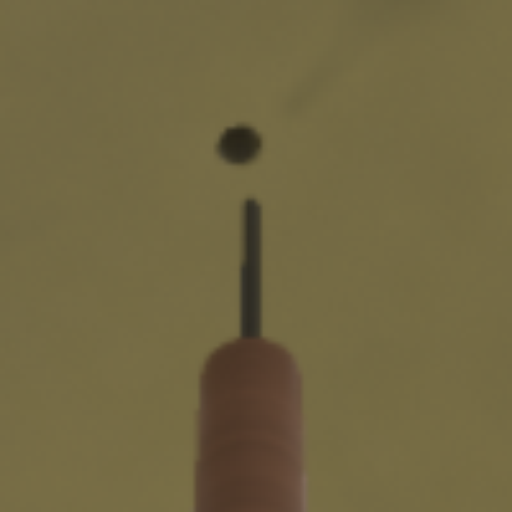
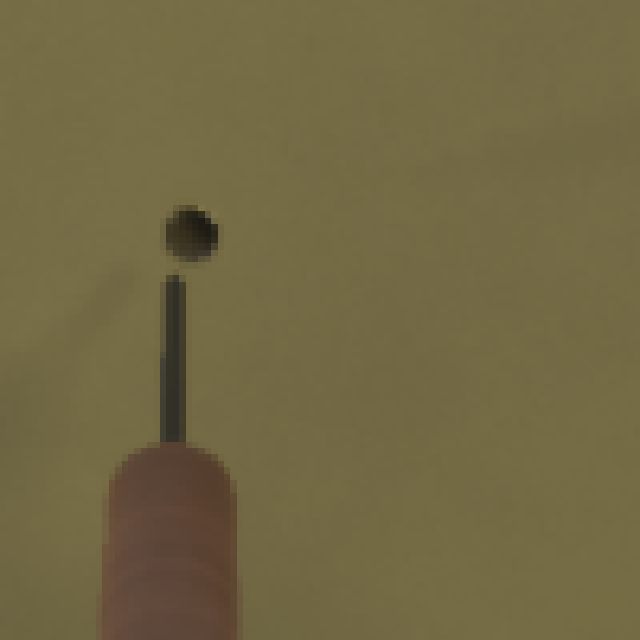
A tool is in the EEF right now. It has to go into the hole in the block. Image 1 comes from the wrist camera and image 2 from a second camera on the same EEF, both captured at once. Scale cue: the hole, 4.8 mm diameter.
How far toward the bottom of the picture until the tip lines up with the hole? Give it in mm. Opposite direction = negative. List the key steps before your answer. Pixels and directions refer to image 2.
Tip at [174, 273], hole at [190, 236]
Gap along the axis ≈ 11.2 mm
Pushed straight in, it lands at [200, 237]
Its miss has a component of 0.6 px toward the bottom of the picture
Scale that way ≈ 11.14 px/mm
Offset = 0.6 / 11.14 = 0.1 mm
=> -0.1
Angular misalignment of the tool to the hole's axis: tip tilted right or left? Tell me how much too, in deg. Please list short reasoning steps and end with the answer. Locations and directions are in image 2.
Tip at [174, 273]
50 mm back along its center line: [170, 572]
If it were straight, that would be at [19, 494]
The difference has a component of 145.1 px right
At about 15.19 px/mm, that's 145.1 / 15.19 = 9.6 mm
Its tail end leans asin(9.6 / 50) = 11° that way, so its tip points left
=> left, 11 deg
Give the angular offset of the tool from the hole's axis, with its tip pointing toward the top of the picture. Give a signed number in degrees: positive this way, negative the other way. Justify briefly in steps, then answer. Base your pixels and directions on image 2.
Tip at [174, 273]
50 mm back along its center line: [170, 572]
If it were straight, that would be at [19, 494]
The difference has a component of 75.8 px toward the bottom of the picture
At about 14.36 px/mm, that's 75.8 / 14.36 = 5.3 mm
Its tail end leans asin(5.3 / 50) = 6° that way, so its tip points toward the top of the picture
=> 6
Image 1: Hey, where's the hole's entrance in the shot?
[239, 146]
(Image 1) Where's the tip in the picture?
[251, 196]
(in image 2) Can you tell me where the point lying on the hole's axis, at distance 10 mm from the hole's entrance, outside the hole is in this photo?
[167, 268]
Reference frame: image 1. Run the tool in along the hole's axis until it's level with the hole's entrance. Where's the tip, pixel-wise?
[231, 147]
